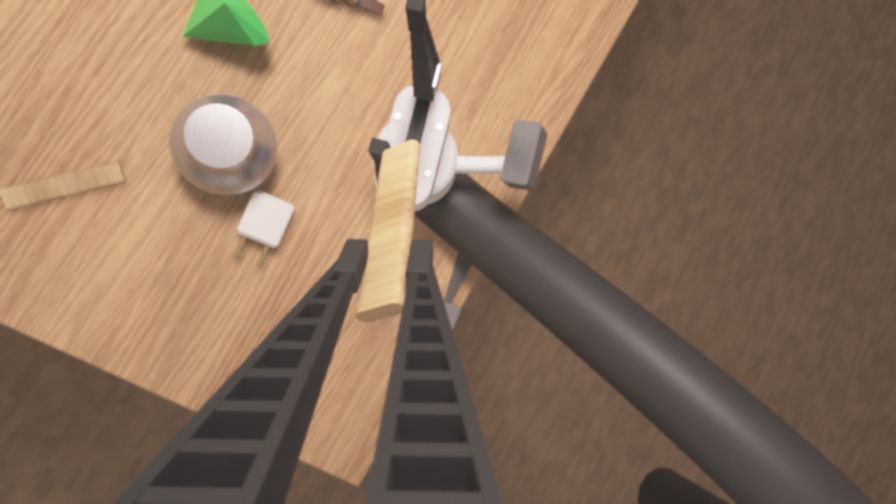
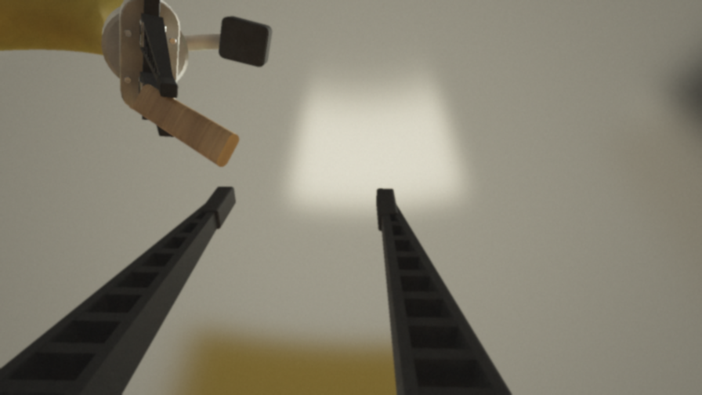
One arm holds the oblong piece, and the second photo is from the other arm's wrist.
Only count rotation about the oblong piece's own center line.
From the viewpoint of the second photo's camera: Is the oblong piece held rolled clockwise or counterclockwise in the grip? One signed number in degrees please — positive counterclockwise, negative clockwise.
-26

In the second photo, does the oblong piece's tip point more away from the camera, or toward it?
toward
